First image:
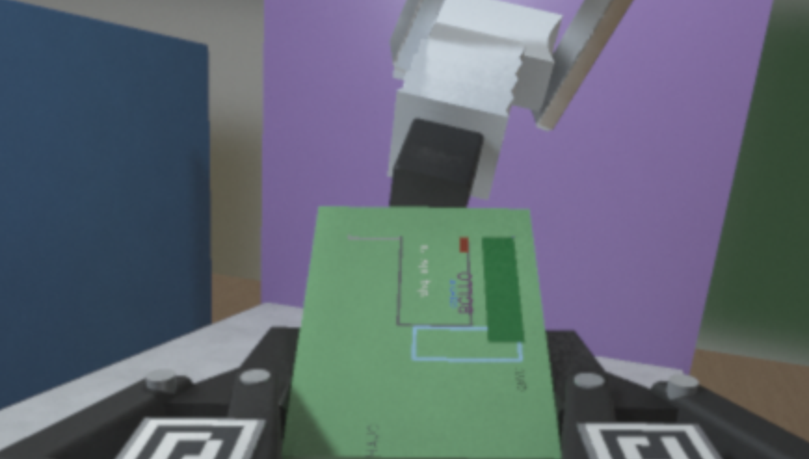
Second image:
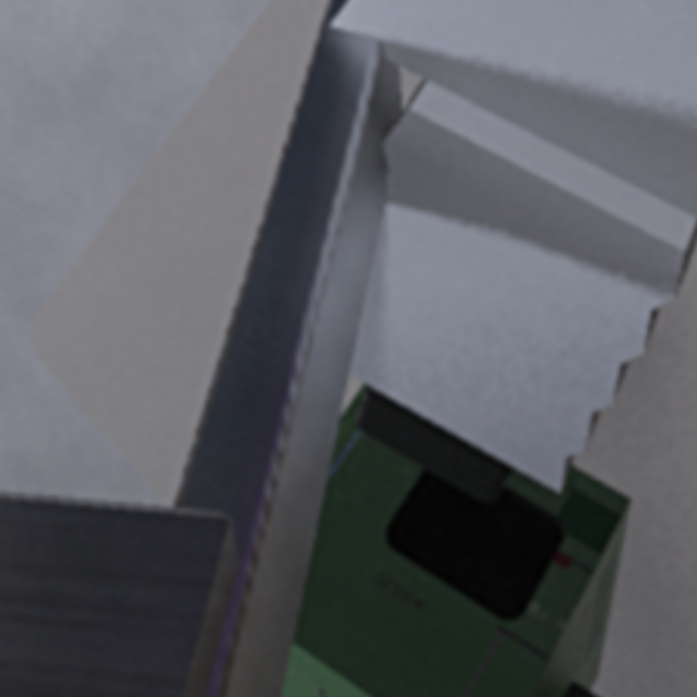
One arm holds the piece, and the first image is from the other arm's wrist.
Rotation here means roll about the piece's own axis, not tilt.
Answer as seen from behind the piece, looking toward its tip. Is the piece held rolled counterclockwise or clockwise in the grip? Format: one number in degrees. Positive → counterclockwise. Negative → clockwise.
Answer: -18.1
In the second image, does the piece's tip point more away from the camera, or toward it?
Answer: Away
